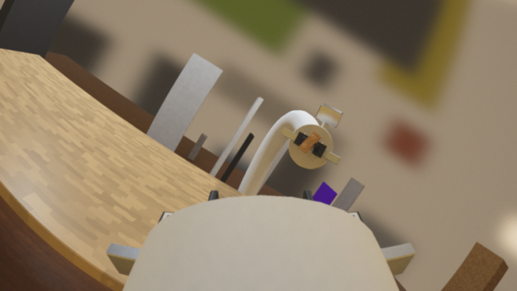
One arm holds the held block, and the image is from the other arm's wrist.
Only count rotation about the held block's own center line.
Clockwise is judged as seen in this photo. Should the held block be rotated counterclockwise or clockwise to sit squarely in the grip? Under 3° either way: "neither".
counterclockwise

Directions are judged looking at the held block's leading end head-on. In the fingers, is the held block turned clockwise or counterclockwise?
clockwise

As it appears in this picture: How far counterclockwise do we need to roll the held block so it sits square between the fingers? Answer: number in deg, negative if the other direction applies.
17

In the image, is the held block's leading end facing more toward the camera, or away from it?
toward
